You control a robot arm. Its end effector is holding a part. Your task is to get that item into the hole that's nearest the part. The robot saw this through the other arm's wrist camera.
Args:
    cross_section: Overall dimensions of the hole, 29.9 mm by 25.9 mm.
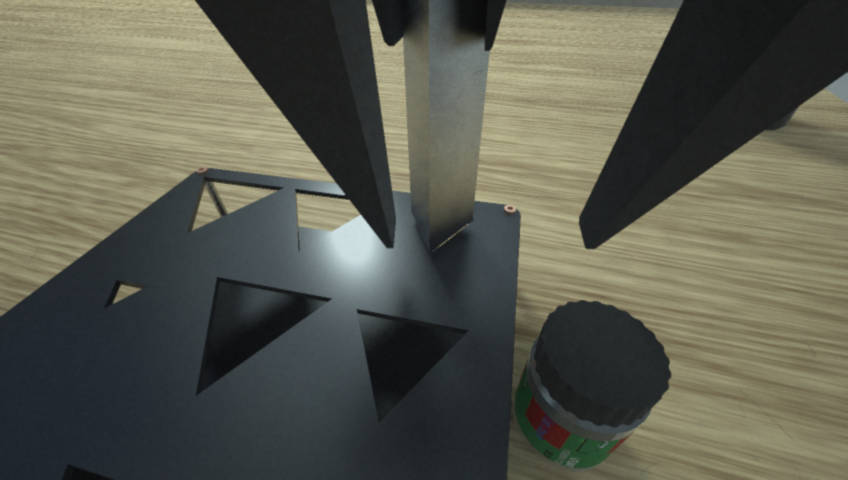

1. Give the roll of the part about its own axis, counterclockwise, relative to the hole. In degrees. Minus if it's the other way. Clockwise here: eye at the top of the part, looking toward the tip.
0.0
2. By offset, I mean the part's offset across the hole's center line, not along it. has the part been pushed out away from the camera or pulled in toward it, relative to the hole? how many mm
pulled in toward the camera, 4.7 mm
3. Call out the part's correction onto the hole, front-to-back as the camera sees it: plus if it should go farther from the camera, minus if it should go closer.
+4.7 mm
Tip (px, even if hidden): (437, 229)
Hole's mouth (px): (439, 226)
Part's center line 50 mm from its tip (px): (439, 123)
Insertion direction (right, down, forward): [0.01, 0.74, 0.67]
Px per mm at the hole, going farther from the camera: 1.4
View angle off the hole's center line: 49.9°
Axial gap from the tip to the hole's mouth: 2.3 mm
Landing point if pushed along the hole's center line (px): (437, 233)
